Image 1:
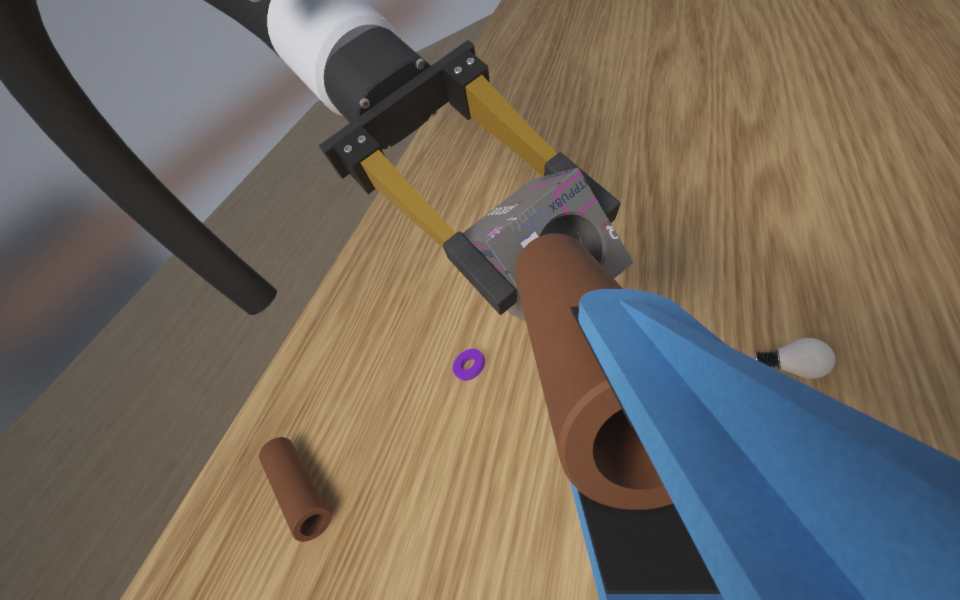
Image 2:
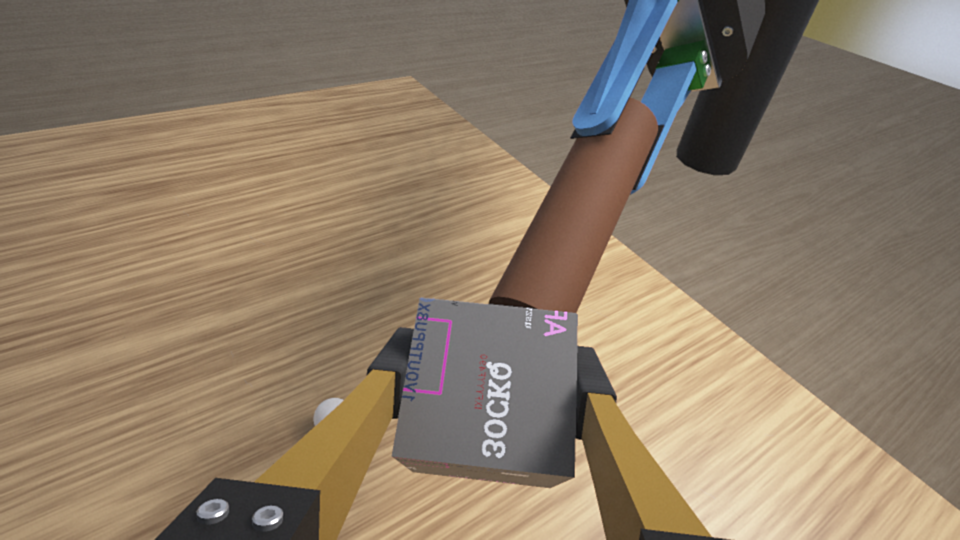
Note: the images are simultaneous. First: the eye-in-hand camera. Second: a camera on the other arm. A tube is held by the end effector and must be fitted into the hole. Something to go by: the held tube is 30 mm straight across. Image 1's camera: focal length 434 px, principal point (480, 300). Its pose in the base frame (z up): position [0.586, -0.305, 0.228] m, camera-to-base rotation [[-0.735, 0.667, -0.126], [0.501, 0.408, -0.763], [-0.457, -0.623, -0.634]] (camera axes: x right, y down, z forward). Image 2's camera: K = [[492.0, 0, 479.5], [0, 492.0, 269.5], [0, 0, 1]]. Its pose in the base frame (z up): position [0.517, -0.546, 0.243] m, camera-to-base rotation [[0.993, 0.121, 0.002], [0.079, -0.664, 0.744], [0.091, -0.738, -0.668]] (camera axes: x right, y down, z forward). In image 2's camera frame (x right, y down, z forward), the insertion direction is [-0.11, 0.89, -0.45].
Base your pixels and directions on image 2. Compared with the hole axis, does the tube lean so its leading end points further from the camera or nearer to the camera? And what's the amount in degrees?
1° further
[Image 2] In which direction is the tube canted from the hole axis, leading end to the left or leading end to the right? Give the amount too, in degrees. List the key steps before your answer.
Leading end at (525, 320)
50 mm back along its center line: (578, 214)
If it were straight, that would be at (533, 205)
The difference has a component of 44.7 px to the right
At about 2.52 px/mm, that's 44.7 / 2.52 = 17.7 mm
Its back end leans asin(17.7 / 50) = 21° that way, so its leading end points to the left
So: 21° left
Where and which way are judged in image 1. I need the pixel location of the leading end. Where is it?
(552, 271)
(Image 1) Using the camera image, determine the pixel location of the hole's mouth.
(571, 252)
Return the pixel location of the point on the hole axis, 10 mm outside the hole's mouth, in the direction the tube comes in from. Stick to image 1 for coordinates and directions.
(584, 253)
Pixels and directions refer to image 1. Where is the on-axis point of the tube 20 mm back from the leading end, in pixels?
(561, 287)
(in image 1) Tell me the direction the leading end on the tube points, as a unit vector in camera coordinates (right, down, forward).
[0.00, -0.35, 0.94]
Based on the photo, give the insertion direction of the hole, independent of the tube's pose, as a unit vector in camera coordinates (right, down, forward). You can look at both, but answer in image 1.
[-0.30, -0.16, 0.94]
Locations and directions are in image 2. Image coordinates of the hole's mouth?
(487, 332)
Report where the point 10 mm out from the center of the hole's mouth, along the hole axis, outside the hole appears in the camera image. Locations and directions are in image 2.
(490, 306)
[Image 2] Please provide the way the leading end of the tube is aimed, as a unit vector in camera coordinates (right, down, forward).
[-0.45, 0.80, -0.39]
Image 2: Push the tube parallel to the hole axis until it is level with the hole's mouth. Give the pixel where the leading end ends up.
(524, 335)
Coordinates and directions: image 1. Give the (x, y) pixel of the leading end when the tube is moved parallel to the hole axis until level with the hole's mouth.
(546, 269)
